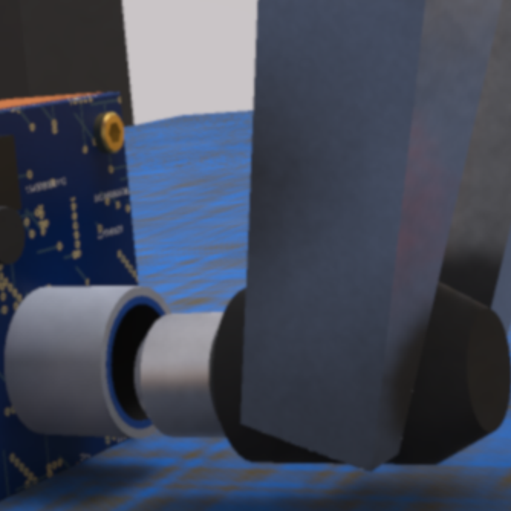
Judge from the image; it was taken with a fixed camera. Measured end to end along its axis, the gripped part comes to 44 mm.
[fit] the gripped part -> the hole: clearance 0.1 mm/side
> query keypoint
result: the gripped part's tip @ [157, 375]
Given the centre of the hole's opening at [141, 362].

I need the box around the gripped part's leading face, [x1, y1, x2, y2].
[134, 333, 179, 418]

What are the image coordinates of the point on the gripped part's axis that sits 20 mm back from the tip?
[300, 373]

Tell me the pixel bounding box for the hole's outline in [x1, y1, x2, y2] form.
[110, 303, 171, 420]

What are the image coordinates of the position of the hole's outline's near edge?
[110, 361]

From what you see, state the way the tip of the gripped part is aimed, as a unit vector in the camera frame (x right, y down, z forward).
[-0.85, 0.06, 0.52]

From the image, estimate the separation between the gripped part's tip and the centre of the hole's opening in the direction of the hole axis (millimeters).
8

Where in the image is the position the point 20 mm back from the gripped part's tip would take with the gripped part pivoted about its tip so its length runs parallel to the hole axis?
[301, 379]

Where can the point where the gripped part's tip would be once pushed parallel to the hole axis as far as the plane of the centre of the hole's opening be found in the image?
[104, 374]

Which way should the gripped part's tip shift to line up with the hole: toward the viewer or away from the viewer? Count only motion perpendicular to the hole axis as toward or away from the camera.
Away

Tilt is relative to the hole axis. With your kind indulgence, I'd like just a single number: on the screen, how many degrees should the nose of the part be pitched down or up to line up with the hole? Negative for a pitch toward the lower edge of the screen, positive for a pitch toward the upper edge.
+2°

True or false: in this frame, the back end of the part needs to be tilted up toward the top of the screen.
False

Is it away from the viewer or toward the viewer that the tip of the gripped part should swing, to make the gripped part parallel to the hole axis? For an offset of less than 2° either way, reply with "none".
none

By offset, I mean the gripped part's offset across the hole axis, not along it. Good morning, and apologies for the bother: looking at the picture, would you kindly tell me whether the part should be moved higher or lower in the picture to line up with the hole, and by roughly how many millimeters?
Higher, by 2 mm

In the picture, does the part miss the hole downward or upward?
It misses downward in the picture.
